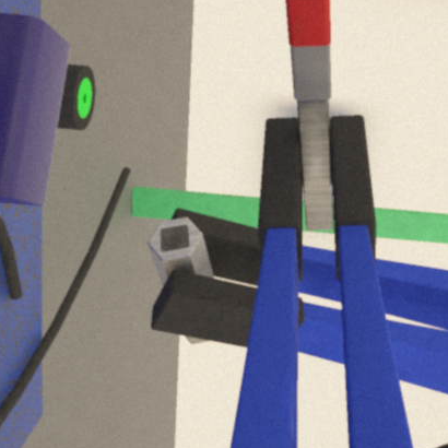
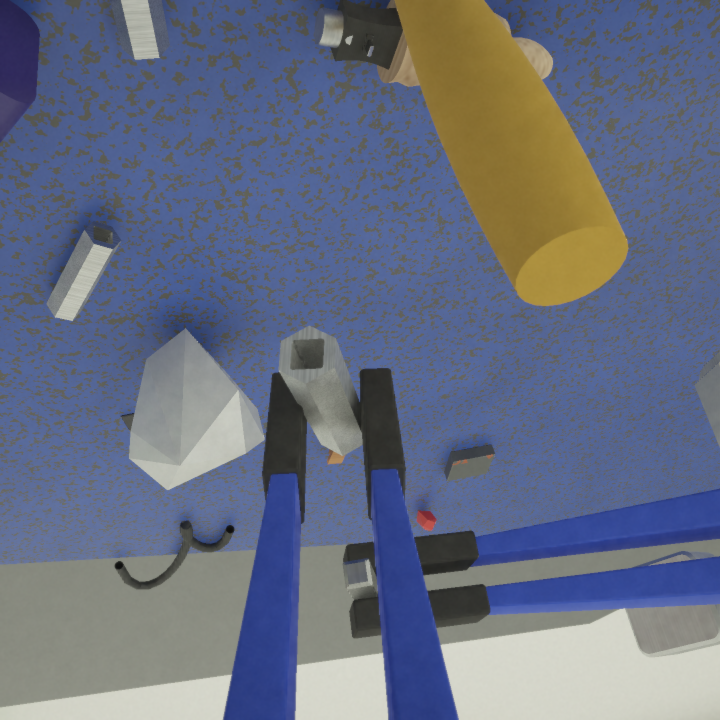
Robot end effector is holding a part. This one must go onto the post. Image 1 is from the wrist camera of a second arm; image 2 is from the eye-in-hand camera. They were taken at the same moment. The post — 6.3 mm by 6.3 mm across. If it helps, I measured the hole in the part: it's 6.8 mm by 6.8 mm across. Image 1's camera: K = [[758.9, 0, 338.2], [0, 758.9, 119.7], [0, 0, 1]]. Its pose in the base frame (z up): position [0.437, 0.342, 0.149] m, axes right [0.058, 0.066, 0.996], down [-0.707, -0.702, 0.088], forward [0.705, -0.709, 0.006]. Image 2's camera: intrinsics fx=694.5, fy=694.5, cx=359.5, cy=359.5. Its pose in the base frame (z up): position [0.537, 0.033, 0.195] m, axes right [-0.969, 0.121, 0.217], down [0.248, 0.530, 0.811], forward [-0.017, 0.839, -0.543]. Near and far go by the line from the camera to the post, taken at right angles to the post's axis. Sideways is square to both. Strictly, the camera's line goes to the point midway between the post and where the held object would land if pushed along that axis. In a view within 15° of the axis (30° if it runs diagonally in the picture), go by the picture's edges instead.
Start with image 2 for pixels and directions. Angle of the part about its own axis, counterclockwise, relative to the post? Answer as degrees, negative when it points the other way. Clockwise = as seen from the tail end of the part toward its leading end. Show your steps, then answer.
Across its leading end, its midline runs from (322, 432) to (366, 431)
Matched to the post, that would run from (322, 436) to (365, 427)
So it's rolled about 10° clockwise
Answer: -10

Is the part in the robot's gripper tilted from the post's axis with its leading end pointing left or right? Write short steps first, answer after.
Leading end at (343, 432)
30 mm back along its center line: (320, 382)
If it were straight, that would be at (326, 380)
The difference has a component of 6.4 px left
At about 4.61 px/mm, that's 6.4 / 4.61 = 1.4 mm
Its tail end leans asin(1.4 / 30) = 3° that way, so its leading end points right
Answer: Right

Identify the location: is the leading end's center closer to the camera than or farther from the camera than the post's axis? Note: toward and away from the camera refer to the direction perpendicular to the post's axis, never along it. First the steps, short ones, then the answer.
Image 2: leading end at (343, 432), post at (357, 573)
Image 1: leading end at (174, 238), post at (319, 221)
Let g be the gap along the axis, d the offset away from image 2's camera, and s the offset to the right in image 2
s ≈ 9.9 mm
In image 2 it looks 31.4 mm out along the axis: 0.21 g + 0.97 d - 0.13 s = 31.4
In image 1 it looks 2.0 mm out along the axis: 0.61 g - 0.21 d + 0.77 s = 2.0
Solving: g = 2.2 mm, d = 33.2 mm
Answer: Farther
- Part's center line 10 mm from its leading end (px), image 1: (181, 260)
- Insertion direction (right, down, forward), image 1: [-0.01, -0.71, -0.71]
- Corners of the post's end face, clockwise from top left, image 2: (344, 563), (366, 559), (369, 582), (347, 586)
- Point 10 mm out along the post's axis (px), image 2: (352, 564)
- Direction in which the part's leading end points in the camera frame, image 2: [0.15, 0.45, 0.88]
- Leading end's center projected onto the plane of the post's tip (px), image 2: (345, 435)
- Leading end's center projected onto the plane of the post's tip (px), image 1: (173, 232)

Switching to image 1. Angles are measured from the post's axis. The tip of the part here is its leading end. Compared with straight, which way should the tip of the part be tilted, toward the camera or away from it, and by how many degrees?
Away from the camera, 3°
